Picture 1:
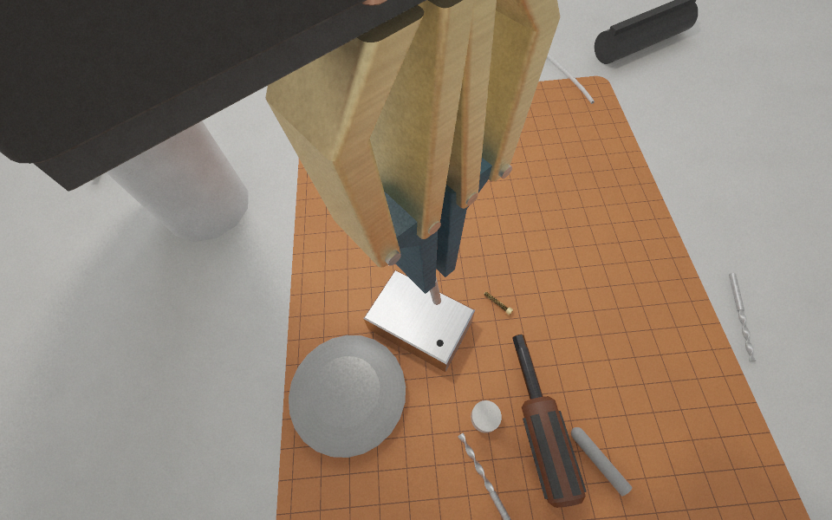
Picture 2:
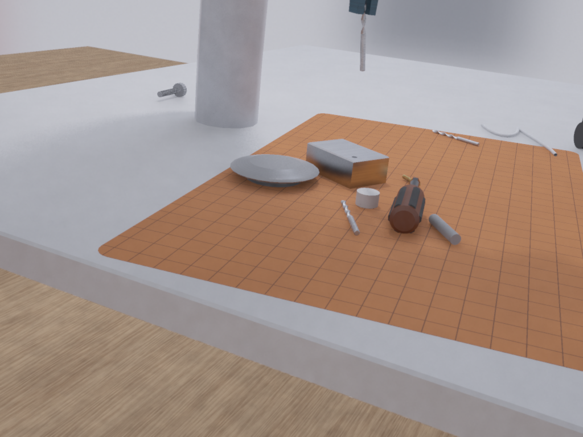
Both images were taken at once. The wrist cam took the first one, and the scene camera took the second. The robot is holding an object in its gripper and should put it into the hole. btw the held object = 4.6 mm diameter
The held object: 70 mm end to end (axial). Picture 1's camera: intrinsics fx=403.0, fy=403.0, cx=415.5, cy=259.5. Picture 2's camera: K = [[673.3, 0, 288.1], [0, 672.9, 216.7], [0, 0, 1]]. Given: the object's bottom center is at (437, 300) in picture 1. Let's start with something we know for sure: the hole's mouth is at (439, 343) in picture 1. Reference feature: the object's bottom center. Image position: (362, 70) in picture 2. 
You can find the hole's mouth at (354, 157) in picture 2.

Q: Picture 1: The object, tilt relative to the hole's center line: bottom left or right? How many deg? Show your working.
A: Bottom at (437, 300)
20 mm back along its center line: (433, 287)
If it were straight, that would be at (437, 285)
The difference has a component of 3.3 px left
At about 2.09 px/mm, that's 3.3 / 2.09 = 1.6 mm
Its top leans asin(1.6 / 20) = 5° that way, so its bottom points right
So: Right, 5 degrees
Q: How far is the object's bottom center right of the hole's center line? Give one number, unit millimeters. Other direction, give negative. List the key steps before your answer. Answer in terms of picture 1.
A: Bottom at (437, 300), hole at (439, 343)
Gap along the axis ≈ 78.2 mm
Pushed straight in, it lands at (436, 342)
Its miss has a component of 3.3 px left
Scale that way ≈ 1.44 px/mm
Offset = 3.3 / 1.44 = 2.3 mm
So: -2.3
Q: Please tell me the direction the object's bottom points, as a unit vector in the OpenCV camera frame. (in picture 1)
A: [0.12, 0.41, 0.91]
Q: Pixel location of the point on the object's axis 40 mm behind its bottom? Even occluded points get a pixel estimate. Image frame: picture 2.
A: (363, 23)
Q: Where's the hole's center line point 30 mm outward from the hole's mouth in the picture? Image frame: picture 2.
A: (358, 125)
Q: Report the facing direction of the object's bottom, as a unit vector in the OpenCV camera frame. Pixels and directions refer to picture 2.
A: [0.02, 0.92, 0.38]
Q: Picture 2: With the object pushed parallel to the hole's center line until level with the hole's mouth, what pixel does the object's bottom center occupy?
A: (352, 156)
